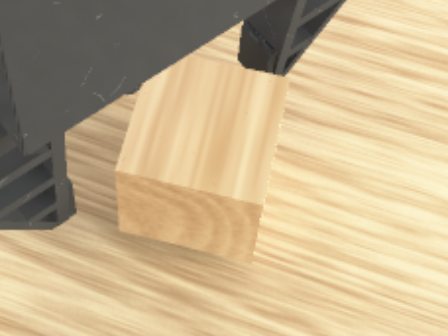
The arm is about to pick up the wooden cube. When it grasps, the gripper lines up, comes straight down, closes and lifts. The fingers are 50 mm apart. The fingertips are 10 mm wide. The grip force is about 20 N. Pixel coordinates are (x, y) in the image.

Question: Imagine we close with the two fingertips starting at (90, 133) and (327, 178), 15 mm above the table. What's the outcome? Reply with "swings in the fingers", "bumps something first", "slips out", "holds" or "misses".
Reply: holds
